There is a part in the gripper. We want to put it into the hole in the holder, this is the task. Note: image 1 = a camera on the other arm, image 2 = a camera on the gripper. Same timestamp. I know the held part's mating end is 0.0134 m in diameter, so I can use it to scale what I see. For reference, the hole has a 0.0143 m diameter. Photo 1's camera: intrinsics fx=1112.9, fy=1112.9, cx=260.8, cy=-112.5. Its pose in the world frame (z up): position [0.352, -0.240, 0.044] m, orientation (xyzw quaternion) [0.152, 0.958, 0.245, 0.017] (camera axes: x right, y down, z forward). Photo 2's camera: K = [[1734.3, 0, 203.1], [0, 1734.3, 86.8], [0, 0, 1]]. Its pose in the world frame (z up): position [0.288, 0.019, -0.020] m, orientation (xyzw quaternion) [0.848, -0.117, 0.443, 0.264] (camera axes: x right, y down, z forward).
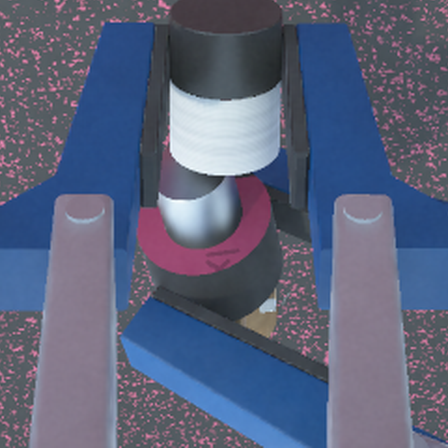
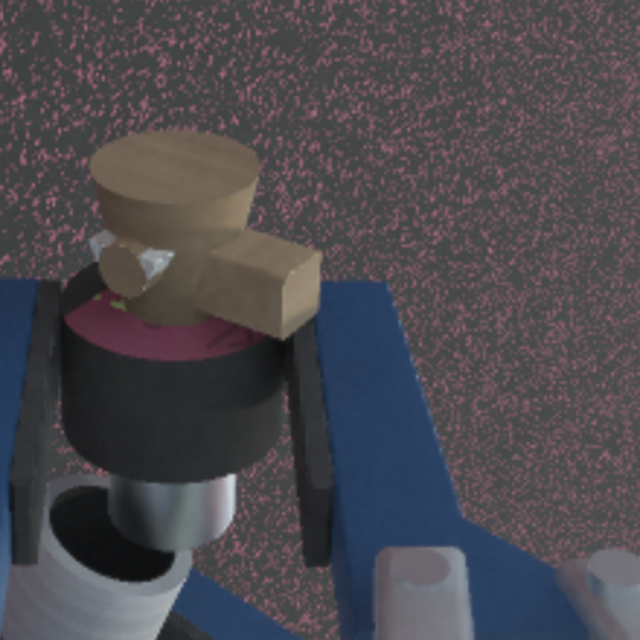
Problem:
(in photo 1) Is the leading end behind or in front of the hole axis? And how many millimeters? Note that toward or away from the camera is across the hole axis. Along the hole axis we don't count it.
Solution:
In front, 2.9 mm

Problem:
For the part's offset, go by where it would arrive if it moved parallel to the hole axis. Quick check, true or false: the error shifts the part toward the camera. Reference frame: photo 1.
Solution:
True

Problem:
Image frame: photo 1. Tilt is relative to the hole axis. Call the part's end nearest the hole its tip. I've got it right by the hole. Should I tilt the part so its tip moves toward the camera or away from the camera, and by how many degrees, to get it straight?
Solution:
Tip away from the camera, 18.7°

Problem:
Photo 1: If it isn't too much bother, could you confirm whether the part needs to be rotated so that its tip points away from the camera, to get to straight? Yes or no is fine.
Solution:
Yes

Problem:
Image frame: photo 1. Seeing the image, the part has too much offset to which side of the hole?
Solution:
The left

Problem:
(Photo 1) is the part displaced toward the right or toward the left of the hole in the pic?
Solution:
toward the left

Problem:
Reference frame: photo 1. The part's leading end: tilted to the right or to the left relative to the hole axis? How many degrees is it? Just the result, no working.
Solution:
Left, 10.6°

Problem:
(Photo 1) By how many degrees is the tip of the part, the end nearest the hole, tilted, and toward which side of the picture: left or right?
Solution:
10.6° to the left
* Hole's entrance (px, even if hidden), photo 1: (224, 146)
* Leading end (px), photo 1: (189, 168)
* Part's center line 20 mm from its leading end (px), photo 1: (211, 244)
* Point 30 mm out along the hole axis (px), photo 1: (223, 301)
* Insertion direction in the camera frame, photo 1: [0.02, -0.96, -0.29]
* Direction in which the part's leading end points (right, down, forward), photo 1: [-0.15, -0.80, -0.58]
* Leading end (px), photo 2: (171, 513)
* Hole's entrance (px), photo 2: (112, 532)
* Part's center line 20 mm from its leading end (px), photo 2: (173, 352)
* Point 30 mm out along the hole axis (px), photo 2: (221, 307)
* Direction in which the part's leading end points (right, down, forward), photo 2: [-0.02, 0.92, 0.39]
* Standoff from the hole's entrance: 2.5 mm
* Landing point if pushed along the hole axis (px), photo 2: (163, 530)
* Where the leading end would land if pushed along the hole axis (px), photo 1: (189, 155)

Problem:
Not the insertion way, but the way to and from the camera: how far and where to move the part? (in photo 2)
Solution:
4.3 mm closer to the camera

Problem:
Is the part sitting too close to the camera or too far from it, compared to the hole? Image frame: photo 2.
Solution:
Too far
